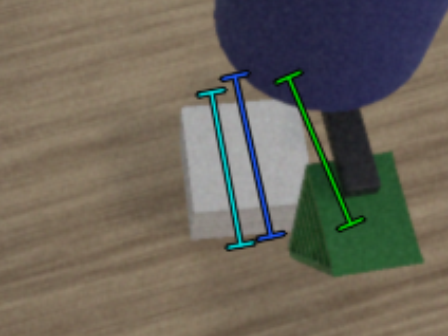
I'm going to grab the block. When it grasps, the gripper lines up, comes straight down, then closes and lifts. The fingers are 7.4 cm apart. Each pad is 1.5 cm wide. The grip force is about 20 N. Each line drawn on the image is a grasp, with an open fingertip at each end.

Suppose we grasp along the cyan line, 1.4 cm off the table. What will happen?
It's held firmly, and lifts cleanly.
